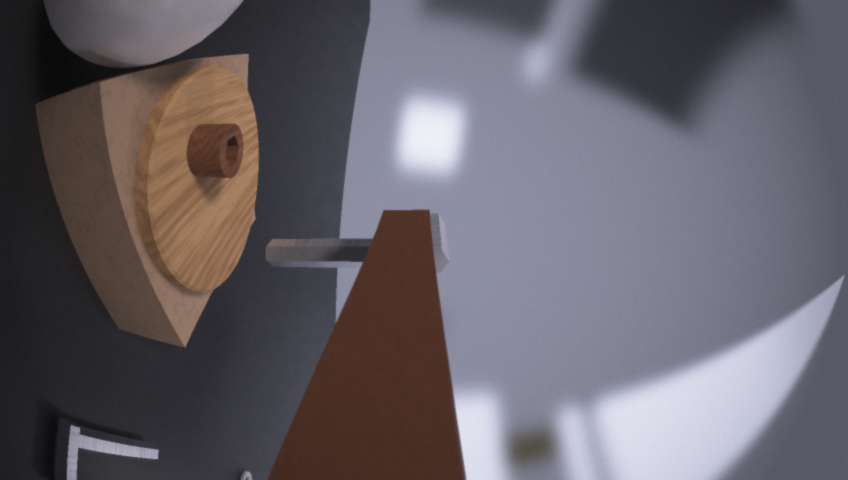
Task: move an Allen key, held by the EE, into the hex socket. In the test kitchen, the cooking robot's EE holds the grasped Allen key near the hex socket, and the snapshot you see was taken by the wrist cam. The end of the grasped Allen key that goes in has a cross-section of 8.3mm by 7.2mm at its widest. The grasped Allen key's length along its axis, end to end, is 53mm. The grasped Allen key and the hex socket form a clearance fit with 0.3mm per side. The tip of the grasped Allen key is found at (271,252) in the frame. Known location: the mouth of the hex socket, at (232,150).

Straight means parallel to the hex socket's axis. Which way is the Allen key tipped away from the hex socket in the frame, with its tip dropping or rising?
dropping

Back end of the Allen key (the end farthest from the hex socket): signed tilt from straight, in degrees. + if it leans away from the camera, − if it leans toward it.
-10.3°

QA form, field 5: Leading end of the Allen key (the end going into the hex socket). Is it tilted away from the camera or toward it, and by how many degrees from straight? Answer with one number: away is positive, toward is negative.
10.3°

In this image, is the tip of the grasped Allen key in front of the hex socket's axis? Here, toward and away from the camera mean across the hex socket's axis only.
no
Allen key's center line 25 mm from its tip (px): (349,253)
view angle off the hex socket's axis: 63.3 deg
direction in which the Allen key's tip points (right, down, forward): [-1.00, 0.01, 0.00]
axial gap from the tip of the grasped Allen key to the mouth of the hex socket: 11.1 mm
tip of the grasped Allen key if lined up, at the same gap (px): (267,151)
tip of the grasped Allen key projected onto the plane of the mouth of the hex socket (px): (238,249)
